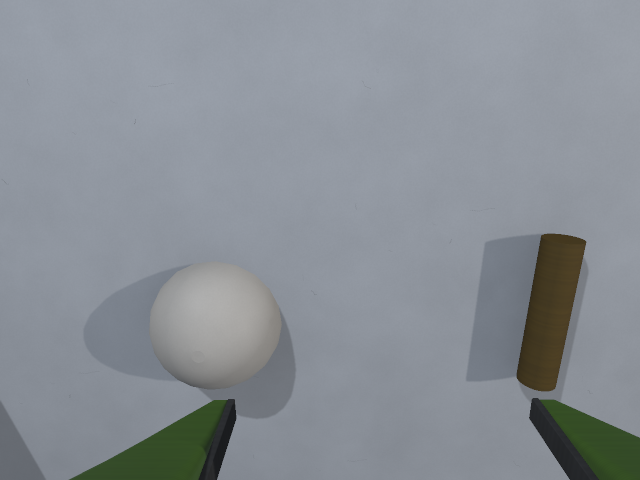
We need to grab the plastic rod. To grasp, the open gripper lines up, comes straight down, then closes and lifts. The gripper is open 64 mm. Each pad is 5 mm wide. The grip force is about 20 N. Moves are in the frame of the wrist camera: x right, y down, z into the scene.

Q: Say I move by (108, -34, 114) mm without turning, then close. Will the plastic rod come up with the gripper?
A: Yes.
